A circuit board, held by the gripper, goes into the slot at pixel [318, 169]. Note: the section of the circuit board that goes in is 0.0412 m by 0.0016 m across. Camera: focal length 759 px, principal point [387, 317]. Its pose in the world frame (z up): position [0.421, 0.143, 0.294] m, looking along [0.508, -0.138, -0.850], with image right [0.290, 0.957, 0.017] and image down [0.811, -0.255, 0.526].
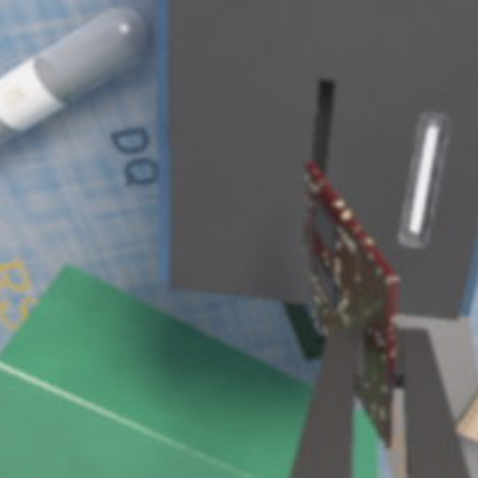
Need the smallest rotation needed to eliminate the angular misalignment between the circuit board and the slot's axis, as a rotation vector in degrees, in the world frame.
[18, -10, 0]
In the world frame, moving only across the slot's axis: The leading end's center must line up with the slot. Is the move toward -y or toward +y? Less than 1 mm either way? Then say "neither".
+y
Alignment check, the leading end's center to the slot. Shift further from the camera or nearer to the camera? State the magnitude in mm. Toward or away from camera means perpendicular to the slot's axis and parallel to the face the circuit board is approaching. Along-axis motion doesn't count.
Nearer, 12.4 mm
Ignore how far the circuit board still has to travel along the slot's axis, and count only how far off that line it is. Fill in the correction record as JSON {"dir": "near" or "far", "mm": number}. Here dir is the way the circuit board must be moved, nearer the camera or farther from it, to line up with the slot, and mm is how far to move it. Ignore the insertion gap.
{"dir": "near", "mm": 12.4}
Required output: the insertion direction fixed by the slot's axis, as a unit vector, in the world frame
[0.00, 0.00, -1.00]
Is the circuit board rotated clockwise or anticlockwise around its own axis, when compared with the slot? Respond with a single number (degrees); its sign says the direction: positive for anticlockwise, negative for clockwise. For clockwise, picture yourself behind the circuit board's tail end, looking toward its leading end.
8.1
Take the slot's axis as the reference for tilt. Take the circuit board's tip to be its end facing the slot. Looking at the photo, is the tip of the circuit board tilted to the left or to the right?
To the left.
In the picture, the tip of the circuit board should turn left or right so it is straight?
right
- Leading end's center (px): [311, 242]
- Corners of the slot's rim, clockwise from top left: [319, 79], [335, 81], [317, 249], [302, 247]
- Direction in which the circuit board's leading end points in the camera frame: [-0.37, -0.55, 0.75]
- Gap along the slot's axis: 15.1 mm
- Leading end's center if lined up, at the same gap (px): [314, 193]
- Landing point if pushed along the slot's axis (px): [315, 216]
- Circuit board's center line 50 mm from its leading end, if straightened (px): [293, 365]
